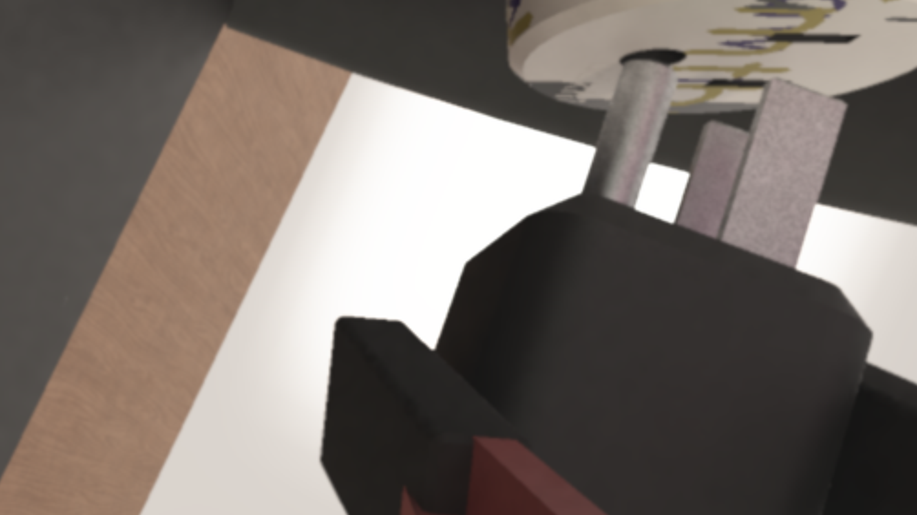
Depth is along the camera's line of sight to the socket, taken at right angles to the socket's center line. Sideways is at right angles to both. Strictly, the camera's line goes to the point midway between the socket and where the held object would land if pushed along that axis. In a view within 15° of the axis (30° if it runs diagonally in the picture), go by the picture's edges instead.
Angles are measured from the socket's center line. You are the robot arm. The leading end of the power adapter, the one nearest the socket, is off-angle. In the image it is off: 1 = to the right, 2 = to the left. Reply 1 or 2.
1
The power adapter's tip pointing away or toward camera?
away
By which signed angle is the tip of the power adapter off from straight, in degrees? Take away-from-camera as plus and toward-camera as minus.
+9°
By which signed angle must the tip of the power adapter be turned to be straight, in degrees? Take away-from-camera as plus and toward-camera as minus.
-9°
